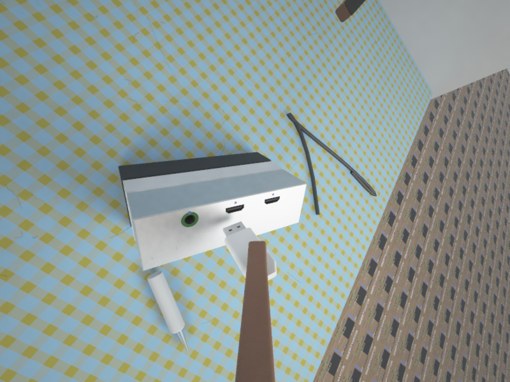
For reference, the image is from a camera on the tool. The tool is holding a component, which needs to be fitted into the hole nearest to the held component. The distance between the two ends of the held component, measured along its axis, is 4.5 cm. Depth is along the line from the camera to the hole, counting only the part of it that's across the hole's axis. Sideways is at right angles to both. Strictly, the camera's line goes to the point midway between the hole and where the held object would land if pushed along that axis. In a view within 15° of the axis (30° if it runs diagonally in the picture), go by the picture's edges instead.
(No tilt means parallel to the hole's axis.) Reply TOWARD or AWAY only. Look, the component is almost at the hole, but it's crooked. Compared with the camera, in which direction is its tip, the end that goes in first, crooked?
TOWARD
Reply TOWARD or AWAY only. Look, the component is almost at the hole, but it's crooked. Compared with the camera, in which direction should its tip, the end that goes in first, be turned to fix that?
AWAY
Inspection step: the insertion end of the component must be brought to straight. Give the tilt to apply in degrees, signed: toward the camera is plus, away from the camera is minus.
-6.0°
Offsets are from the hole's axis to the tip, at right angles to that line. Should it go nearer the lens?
Yes
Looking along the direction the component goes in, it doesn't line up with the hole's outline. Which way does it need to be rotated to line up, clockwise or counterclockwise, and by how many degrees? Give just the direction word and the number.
clockwise 9.4
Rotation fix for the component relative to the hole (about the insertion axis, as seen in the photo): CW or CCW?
CW
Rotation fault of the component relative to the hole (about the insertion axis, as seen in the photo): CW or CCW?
CCW
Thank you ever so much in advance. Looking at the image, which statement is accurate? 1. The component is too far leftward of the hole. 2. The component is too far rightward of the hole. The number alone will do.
1
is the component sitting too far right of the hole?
no
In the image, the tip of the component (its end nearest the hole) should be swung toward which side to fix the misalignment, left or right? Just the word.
left
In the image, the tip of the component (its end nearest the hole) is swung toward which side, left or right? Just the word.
right
